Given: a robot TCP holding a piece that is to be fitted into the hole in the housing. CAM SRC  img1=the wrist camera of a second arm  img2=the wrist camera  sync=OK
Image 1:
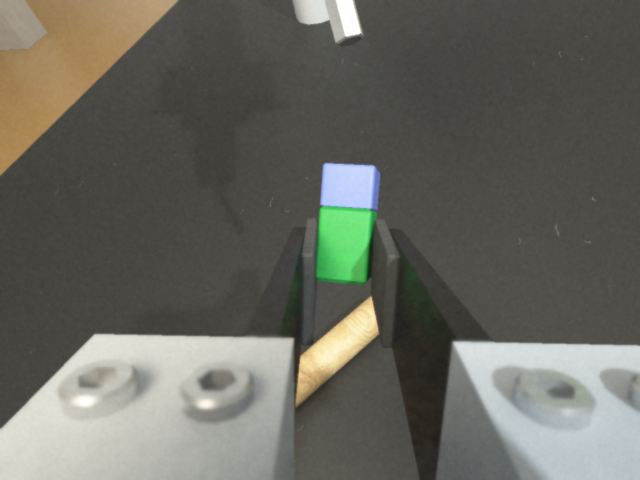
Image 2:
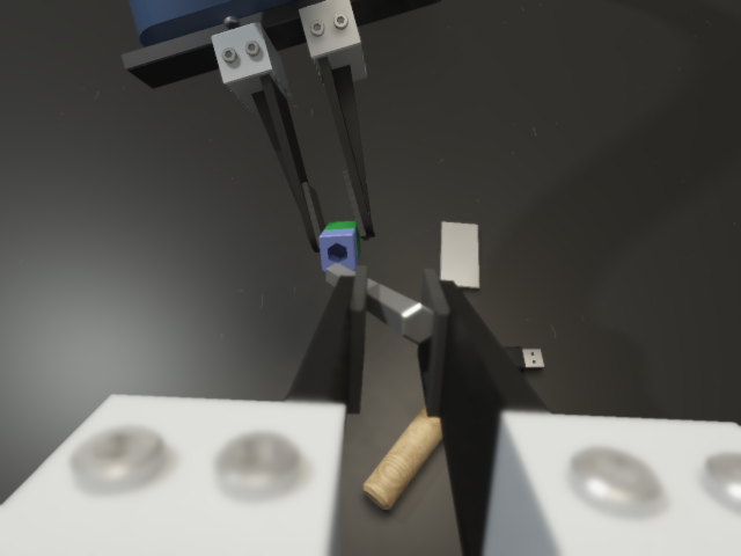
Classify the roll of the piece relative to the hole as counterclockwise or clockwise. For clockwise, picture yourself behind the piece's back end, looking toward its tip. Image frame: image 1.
clockwise
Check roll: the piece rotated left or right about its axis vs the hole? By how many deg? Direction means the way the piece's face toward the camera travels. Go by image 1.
6.3° left
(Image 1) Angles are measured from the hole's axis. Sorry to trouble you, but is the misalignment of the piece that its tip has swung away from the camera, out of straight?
Yes
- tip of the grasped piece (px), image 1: (350, 41)
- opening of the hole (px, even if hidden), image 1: (352, 167)
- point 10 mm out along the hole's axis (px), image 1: (356, 122)
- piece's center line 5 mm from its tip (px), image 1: (344, 18)
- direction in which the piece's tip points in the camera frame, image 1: [0.27, 0.96, 0.11]
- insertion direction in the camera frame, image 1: [-0.07, 1.00, 0.06]
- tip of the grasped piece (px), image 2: (335, 274)
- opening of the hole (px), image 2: (337, 253)
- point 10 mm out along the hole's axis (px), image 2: (333, 261)
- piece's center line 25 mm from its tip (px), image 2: (358, 288)
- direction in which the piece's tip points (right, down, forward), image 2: [-0.27, -0.13, 0.95]
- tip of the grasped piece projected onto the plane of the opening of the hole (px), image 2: (345, 251)
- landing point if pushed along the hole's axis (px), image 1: (340, 166)
